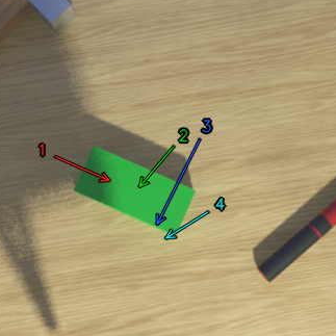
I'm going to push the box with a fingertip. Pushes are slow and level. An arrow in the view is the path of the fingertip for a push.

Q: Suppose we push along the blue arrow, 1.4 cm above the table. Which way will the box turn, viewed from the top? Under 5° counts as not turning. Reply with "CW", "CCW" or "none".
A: CW
